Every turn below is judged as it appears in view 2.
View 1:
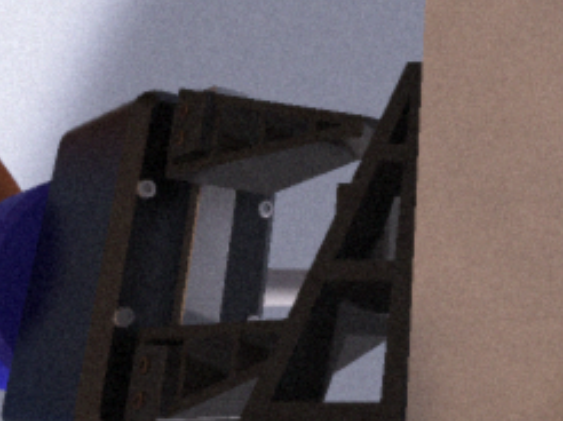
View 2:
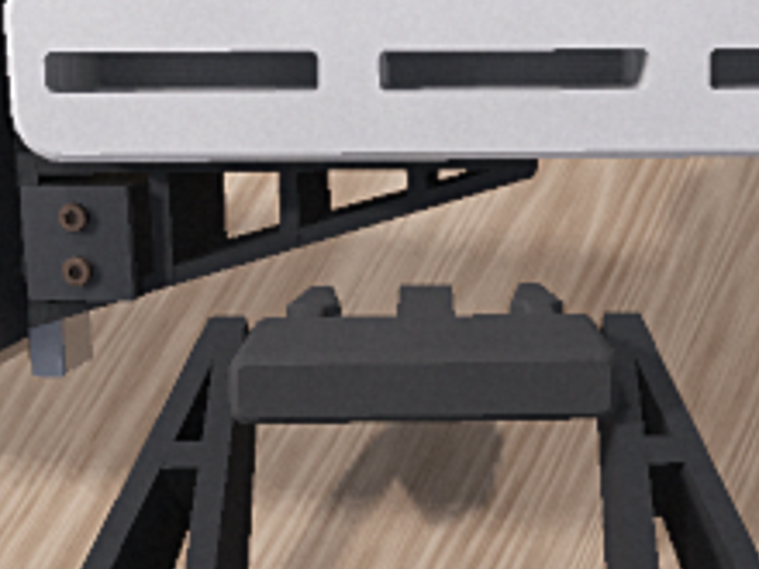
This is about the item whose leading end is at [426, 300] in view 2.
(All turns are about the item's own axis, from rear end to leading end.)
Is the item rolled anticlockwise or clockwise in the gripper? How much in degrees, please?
0°
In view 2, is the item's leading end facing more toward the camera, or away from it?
away
